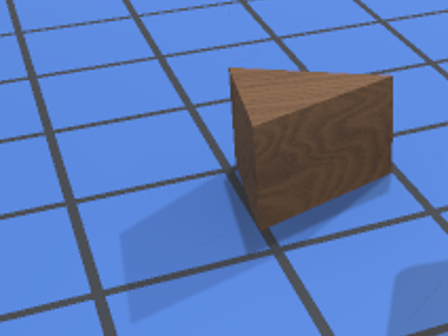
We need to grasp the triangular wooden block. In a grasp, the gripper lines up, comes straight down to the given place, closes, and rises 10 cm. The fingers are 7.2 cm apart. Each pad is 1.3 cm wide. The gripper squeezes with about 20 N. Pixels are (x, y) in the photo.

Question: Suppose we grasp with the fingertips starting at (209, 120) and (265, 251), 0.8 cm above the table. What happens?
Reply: It's held firmly, and lifts cleanly.
